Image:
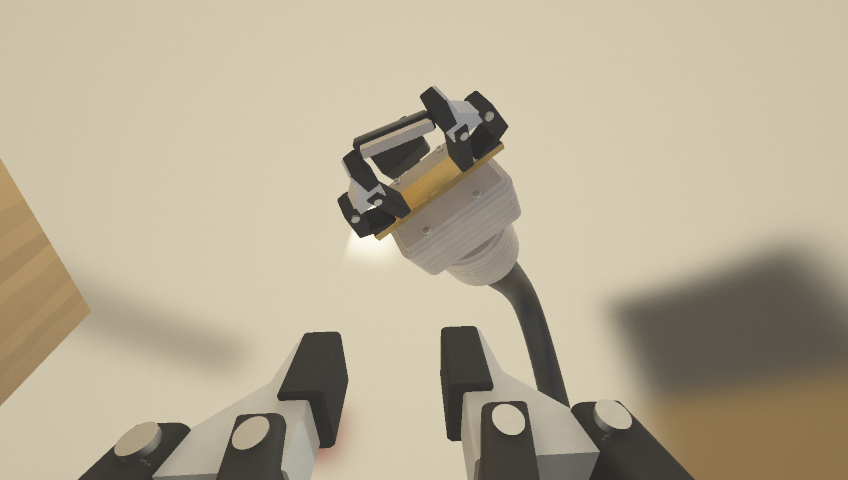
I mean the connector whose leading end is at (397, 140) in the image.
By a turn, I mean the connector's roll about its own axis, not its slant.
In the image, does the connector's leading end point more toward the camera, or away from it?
toward
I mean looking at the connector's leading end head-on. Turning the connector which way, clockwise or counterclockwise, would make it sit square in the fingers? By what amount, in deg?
counterclockwise, 15.6 degrees
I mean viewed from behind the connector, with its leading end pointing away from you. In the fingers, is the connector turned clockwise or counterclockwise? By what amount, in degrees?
counterclockwise, 15.6 degrees
